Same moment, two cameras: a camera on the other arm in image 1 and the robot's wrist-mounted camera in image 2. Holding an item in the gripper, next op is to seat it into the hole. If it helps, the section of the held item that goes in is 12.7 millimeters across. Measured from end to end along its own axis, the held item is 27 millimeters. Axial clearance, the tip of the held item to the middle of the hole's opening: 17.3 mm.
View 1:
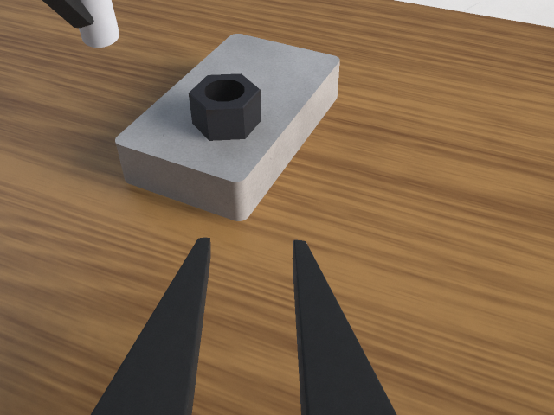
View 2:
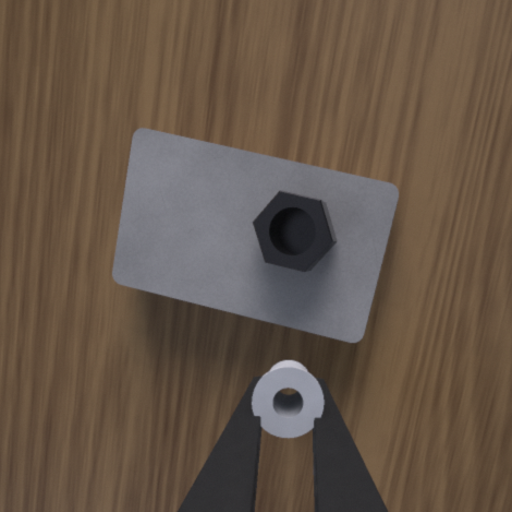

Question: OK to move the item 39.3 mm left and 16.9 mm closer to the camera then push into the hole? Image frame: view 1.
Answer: No. That move goes the wrong way. Tilt the item's back end 11° farther from the camera, pivoting on its tip. Shift the item 39.3 mm right and 16.9 mm closer to the camera. Then push it straight in.
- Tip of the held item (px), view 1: (100, 35)
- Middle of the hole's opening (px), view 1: (224, 90)
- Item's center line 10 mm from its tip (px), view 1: (93, 11)
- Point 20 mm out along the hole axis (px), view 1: (220, 38)
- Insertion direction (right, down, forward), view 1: [0.01, 0.72, 0.69]
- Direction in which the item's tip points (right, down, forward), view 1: [-0.01, 0.58, 0.81]
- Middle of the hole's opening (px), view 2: (292, 231)
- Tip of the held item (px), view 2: (288, 382)
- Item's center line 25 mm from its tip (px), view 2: (288, 400)
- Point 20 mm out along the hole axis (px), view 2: (279, 229)
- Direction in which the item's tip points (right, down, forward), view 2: [-0.04, -0.12, 0.99]
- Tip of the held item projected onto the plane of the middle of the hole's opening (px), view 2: (298, 369)
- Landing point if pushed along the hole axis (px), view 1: (110, 79)

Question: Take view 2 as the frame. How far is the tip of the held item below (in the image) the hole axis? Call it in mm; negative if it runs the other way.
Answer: 42.7

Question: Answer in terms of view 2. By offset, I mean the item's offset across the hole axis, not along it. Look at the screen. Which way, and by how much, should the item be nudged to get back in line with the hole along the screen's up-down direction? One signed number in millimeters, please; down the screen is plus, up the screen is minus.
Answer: -42.7 mm

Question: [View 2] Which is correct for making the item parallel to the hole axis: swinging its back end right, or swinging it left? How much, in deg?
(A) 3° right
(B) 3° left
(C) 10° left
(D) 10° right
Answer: C

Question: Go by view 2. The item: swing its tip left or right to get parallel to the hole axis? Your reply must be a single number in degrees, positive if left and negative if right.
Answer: -10

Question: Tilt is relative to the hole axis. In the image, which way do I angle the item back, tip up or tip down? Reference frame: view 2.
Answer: Tip up
